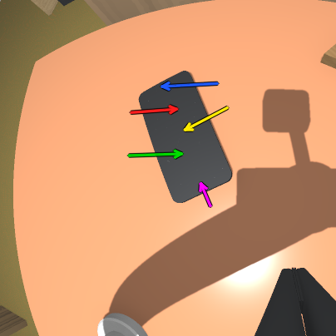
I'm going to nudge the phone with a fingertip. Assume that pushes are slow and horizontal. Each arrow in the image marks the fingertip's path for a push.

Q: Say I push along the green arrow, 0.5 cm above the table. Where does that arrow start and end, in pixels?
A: From (129, 155) to (181, 153)

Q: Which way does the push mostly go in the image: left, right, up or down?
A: right

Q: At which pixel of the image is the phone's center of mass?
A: (180, 132)

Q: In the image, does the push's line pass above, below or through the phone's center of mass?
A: Below it

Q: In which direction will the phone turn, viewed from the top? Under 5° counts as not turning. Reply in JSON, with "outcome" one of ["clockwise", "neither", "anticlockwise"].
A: {"outcome": "anticlockwise"}
